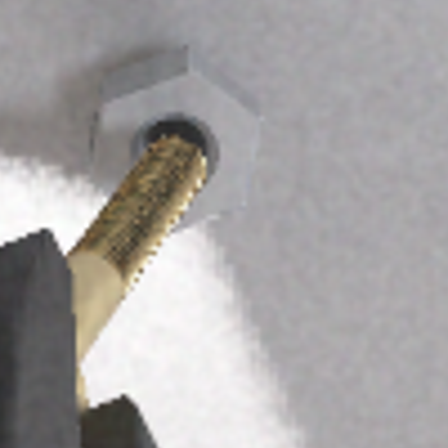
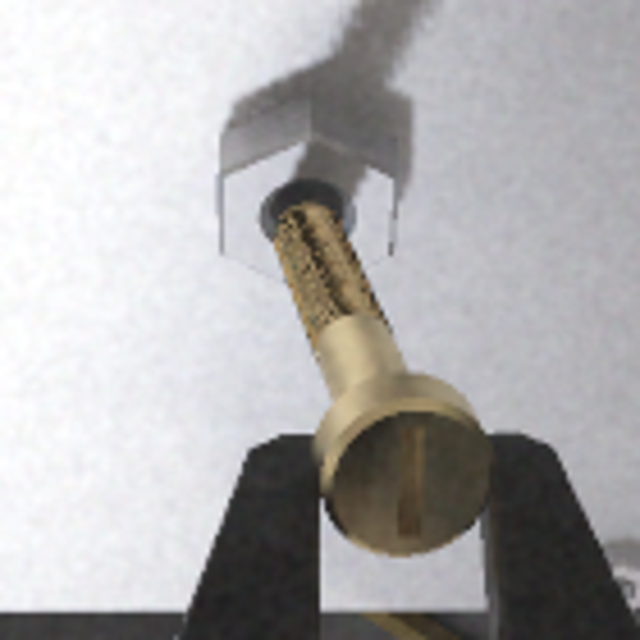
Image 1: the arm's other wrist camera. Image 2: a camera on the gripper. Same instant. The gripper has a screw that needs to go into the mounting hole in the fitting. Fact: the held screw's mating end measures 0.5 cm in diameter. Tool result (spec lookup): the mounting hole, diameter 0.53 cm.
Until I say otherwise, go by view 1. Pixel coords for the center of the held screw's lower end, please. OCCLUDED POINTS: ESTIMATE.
(176, 165)

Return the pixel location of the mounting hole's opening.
(174, 154)

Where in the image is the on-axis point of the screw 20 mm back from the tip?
(88, 286)

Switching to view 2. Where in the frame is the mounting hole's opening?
(308, 217)

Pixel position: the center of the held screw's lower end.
(307, 235)

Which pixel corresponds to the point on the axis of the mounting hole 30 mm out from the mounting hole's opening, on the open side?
(322, 532)

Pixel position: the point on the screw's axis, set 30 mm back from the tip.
(386, 423)

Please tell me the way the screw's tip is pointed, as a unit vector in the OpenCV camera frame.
[-0.18, -0.42, 0.89]

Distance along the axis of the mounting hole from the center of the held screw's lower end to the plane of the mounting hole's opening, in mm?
2 mm

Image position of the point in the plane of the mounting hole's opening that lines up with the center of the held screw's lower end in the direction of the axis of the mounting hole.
(307, 218)

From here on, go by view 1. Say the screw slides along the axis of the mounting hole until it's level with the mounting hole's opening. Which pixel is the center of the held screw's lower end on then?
(175, 155)

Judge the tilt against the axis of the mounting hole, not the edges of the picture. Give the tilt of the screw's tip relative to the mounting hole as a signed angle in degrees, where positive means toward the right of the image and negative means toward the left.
+19°

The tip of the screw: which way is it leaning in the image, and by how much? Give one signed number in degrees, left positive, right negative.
-19°
